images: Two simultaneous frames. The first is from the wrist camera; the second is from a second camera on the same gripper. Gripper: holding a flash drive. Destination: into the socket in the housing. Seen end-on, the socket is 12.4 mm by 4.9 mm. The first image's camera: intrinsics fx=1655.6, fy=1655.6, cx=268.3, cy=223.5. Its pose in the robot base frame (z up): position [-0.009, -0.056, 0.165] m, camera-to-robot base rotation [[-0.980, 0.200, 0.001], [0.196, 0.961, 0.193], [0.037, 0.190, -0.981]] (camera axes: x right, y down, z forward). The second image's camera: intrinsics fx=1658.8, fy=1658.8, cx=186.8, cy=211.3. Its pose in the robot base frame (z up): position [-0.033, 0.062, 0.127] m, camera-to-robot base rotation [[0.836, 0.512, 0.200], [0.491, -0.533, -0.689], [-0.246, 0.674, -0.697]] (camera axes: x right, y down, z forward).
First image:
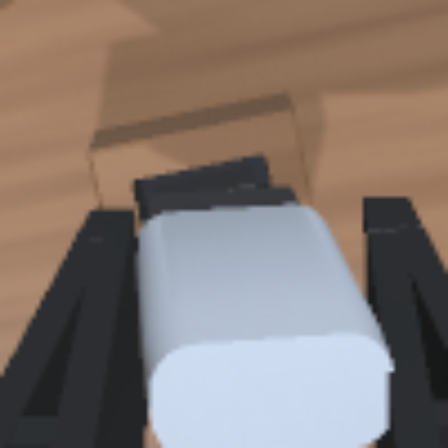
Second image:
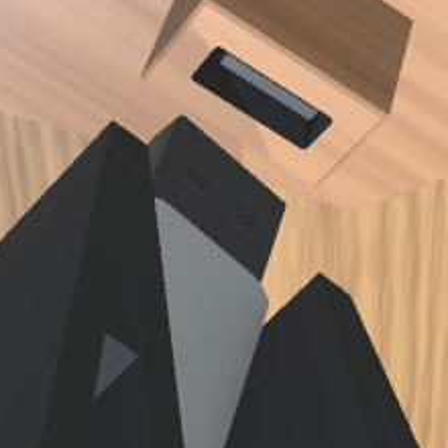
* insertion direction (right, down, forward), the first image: [-0.04, -0.19, 0.98]
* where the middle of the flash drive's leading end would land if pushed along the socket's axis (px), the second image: (248, 88)

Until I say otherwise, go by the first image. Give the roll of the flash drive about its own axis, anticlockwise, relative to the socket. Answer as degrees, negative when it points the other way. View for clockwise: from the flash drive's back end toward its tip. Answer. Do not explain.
-9
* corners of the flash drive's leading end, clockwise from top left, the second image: (148, 140), (182, 111), (289, 203), (253, 229)
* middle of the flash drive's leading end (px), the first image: (222, 215)

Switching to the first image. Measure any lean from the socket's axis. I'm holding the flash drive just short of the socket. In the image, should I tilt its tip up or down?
Down

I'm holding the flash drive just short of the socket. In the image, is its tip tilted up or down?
Up
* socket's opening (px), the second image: (261, 99)
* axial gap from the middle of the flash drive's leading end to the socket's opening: 11.2 mm
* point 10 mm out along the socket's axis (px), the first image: (203, 213)
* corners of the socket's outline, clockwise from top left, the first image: (130, 180), (265, 153), (276, 205), (142, 233)

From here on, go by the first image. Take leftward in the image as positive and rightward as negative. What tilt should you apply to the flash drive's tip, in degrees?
-3°
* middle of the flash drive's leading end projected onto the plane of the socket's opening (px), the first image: (221, 192)
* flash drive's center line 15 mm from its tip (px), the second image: (173, 287)
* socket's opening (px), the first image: (203, 193)
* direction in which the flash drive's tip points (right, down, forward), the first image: [-0.10, -0.25, 0.96]
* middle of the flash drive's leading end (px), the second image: (219, 171)
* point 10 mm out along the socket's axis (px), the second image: (236, 173)
